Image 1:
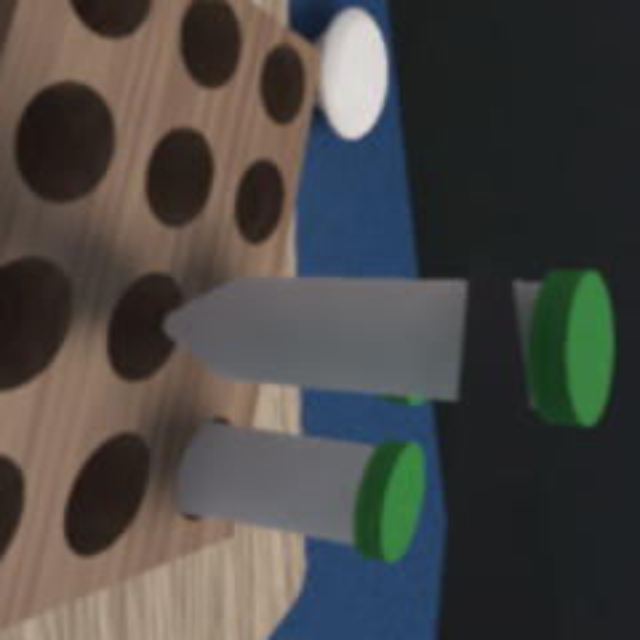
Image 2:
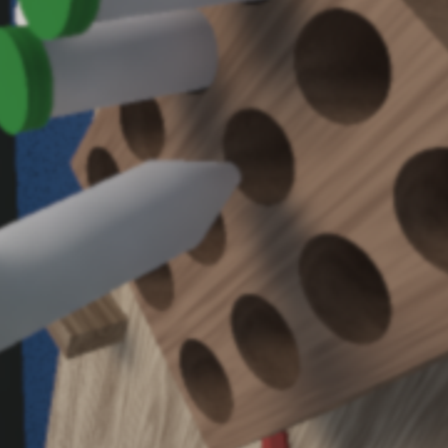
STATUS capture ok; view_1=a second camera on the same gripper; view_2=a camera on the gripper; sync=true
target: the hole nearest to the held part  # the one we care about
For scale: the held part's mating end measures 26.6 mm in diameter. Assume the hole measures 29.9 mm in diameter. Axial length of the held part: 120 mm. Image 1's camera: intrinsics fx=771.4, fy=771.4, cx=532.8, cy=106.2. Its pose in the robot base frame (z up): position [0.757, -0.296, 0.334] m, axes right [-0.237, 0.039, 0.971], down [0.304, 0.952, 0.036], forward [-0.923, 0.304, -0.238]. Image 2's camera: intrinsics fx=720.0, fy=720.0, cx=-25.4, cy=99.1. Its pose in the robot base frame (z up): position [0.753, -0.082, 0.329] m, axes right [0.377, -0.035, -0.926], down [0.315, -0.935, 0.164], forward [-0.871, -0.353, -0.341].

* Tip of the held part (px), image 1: [174, 323]
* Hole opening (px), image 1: [147, 326]
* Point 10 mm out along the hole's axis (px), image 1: [178, 330]
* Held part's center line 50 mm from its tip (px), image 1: [324, 332]
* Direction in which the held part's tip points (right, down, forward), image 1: [-0.93, 0.06, 0.37]
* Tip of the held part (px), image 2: [231, 173]
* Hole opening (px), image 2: [256, 156]
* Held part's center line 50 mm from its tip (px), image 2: [95, 241]
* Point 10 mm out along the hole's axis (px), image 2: [229, 163]
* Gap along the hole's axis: 10.0 mm
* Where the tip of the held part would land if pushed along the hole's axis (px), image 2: [258, 166]
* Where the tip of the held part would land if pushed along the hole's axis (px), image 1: [142, 320]
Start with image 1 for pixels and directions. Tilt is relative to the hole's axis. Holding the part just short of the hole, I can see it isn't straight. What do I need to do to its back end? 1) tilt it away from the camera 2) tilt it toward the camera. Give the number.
1
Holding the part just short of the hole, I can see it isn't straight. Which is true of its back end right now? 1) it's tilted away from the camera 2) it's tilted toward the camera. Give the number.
2
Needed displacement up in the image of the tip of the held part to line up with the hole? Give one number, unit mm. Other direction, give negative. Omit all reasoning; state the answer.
-1.5
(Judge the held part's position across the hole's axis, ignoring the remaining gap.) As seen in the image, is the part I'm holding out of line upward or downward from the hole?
upward
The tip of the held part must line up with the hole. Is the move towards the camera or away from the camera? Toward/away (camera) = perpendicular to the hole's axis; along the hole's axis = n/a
Away
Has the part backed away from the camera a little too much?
No
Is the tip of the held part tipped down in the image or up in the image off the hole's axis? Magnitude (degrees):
Down, 3°
